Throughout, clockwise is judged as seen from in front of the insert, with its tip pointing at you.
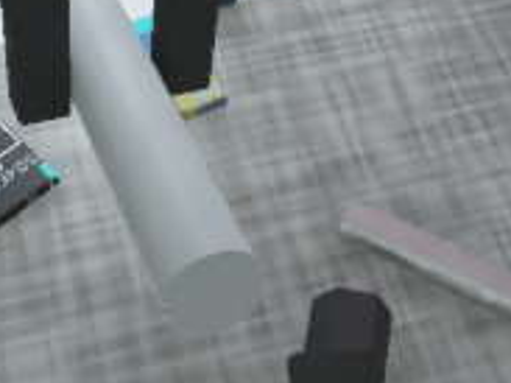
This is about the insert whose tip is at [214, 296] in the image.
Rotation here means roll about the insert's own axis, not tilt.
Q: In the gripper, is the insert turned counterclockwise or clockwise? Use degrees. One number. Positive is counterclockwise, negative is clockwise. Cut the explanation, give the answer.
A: +15
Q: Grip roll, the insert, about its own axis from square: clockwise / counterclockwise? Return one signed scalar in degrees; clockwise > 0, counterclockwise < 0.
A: -15
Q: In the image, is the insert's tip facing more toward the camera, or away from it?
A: toward
